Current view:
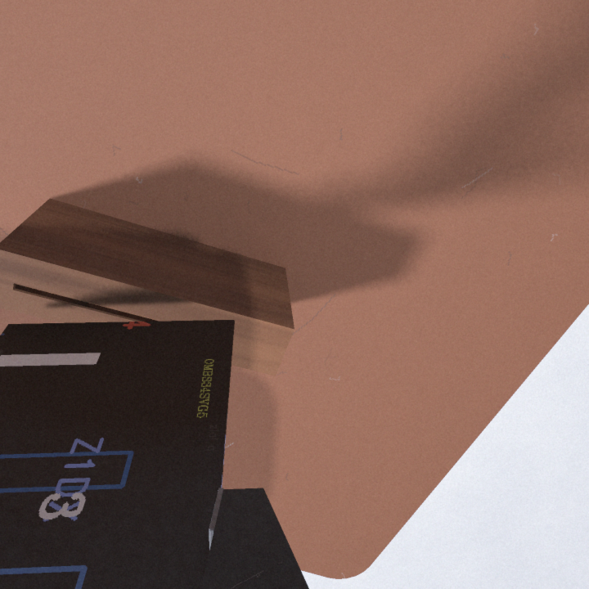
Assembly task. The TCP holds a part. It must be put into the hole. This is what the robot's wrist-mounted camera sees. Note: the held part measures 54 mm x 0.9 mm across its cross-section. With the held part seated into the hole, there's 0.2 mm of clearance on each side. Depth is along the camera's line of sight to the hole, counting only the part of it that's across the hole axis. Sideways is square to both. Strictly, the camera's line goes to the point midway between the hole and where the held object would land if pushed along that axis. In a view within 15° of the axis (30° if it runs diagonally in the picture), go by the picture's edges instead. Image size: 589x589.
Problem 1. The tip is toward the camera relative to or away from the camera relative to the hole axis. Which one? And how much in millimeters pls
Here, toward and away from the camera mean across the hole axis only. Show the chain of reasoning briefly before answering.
Tip at [123, 322], hole at [126, 315]
Gap along the axis ≈ 6.7 mm
Pushed straight in, it lands at [128, 309]
Its miss has a component of 6.4 px toward the camera
Scale that way ≈ 3.38 px/mm
Offset = 6.4 / 3.38 = 1.9 mm
Answer: toward, 1.9 mm
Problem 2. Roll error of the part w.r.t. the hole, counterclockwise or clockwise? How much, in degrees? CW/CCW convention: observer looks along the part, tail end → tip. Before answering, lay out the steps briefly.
Across its tip, its midline runs from [15, 324] to [228, 320]
Matched to the hole, that would run from [12, 294] to [224, 348]
So it's rolled about 19° counterclockwise
Answer: counterclockwise, 19°
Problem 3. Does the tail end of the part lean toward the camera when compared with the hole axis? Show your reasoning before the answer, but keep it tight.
If it were straight, the part would be seen about 32° from end-on
It's seen about 37° from end-on
Its tail end leans 37 - 32 = 5° away from the camera, so its tip points toward the camera
Answer: no
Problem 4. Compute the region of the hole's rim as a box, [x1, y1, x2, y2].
[18, 285, 226, 343]
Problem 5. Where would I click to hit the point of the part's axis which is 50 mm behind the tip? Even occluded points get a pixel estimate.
[55, 496]
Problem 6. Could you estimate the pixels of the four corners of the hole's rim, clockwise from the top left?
[19, 285], [226, 339], [225, 343], [18, 290]
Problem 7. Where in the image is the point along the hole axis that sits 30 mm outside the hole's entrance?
[97, 387]
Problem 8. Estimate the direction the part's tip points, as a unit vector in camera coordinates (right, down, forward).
[-0.05, -0.52, 0.85]
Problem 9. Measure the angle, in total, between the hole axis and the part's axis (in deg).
4°
